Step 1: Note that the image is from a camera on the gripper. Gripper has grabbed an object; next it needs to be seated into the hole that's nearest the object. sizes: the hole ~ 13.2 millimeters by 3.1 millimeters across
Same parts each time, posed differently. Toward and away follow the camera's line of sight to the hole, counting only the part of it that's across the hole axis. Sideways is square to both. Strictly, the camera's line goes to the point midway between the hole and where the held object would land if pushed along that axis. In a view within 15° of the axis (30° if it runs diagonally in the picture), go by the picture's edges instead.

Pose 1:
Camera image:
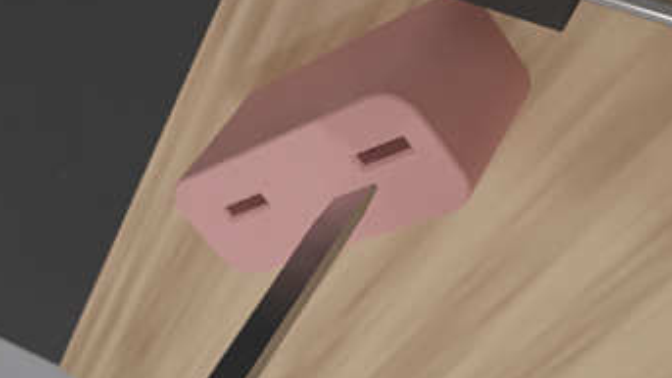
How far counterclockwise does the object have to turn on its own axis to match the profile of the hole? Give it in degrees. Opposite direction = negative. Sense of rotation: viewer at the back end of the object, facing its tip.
0
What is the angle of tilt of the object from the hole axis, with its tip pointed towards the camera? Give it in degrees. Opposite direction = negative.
0
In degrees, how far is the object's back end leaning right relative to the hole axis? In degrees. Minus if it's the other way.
0
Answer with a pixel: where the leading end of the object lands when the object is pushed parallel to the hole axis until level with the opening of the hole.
(381,153)
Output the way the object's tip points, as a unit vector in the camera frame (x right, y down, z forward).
[0.47, -0.68, 0.56]

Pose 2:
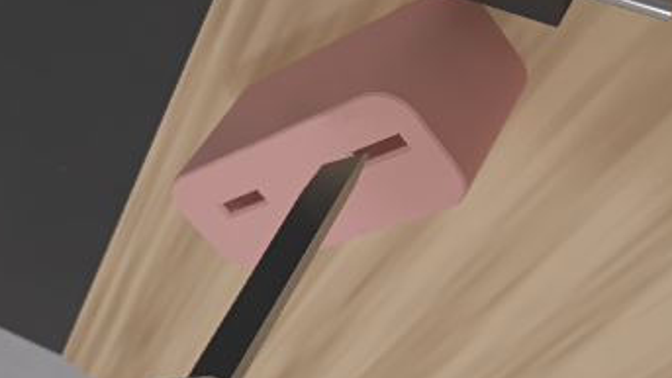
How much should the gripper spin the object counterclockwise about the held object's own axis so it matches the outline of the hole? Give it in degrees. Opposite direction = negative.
4
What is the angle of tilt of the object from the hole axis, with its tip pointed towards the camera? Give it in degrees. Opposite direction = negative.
2
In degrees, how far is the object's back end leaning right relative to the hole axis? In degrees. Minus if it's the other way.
2
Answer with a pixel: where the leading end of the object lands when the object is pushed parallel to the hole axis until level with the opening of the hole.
(370,121)
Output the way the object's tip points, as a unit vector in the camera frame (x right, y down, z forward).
[0.45, -0.74, 0.51]

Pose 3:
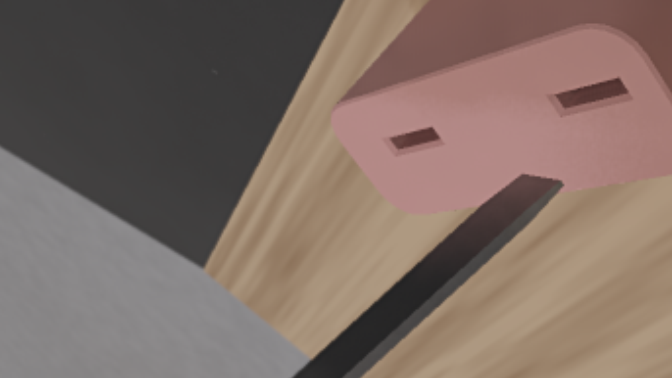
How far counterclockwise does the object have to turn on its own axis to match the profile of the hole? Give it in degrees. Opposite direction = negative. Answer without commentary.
0
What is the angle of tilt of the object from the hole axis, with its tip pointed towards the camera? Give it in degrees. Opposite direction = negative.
17
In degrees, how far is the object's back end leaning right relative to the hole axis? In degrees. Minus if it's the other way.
-10
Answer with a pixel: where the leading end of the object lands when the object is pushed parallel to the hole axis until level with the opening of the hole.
(595,107)
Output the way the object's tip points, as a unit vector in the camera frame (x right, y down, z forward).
[0.74, -0.66, 0.09]

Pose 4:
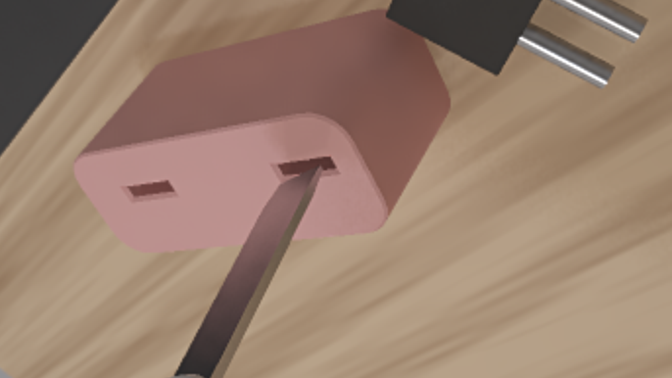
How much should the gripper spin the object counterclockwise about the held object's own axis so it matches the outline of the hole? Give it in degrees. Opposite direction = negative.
-13
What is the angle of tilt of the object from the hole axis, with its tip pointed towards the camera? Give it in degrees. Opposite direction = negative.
-2
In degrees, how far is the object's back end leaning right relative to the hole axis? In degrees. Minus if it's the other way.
5
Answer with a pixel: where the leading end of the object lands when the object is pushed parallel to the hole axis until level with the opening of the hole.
(305,169)
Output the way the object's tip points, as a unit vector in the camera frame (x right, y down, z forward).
[0.36, -0.71, 0.60]
